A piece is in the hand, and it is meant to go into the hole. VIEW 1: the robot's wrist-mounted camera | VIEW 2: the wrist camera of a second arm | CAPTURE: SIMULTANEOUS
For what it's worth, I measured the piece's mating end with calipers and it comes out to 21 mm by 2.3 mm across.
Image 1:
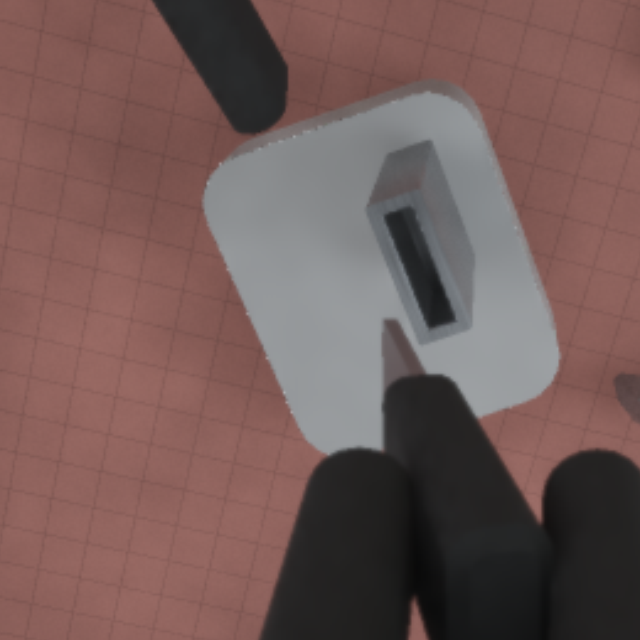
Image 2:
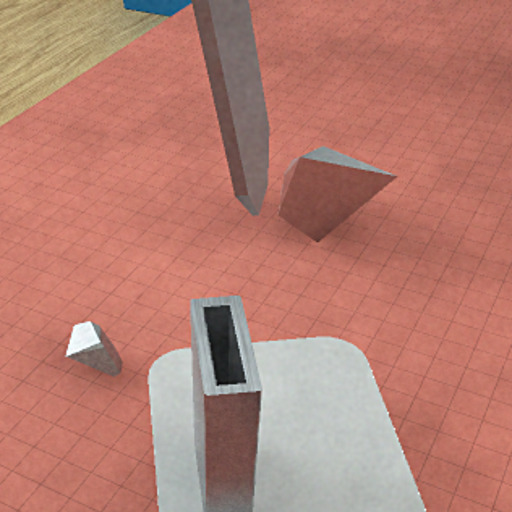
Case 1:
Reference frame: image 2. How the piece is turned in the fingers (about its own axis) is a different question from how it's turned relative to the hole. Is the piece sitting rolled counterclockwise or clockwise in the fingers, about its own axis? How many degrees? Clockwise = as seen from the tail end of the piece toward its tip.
1° counterclockwise

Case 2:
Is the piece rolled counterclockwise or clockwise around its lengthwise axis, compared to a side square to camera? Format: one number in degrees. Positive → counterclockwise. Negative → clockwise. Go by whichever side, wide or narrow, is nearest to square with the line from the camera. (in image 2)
-16

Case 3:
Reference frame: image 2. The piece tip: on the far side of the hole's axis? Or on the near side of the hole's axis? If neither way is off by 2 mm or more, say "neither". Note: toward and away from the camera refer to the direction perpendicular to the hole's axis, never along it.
Far side

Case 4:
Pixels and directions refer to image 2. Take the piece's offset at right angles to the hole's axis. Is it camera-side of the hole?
No.

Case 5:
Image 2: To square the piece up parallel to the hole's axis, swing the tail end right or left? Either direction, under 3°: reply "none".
Right

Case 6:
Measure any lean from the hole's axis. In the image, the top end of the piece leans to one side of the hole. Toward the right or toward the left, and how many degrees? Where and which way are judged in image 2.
Toward the left, 12°

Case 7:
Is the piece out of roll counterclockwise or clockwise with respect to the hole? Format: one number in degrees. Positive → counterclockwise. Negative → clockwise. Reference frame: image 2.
-20

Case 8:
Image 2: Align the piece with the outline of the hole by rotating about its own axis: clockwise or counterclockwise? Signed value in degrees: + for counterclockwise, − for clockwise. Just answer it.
20

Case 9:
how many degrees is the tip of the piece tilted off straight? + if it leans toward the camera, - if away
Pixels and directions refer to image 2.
-3°
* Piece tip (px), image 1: (385, 365)
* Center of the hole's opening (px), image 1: (419, 269)
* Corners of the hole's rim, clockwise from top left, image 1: (382, 216), (411, 206), (455, 320), (427, 329)
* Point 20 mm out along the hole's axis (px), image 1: (413, 302)
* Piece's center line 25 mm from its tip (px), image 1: (405, 411)
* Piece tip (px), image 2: (260, 199)
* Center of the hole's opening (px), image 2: (223, 341)
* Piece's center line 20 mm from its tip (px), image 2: (240, 92)
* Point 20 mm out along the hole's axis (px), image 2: (225, 260)
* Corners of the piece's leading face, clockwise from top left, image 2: (262, 185), (268, 184), (259, 215), (252, 216)
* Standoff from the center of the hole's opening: 27 mm
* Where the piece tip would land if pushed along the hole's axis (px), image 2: (253, 317)
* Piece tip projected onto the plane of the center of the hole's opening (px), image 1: (396, 313)
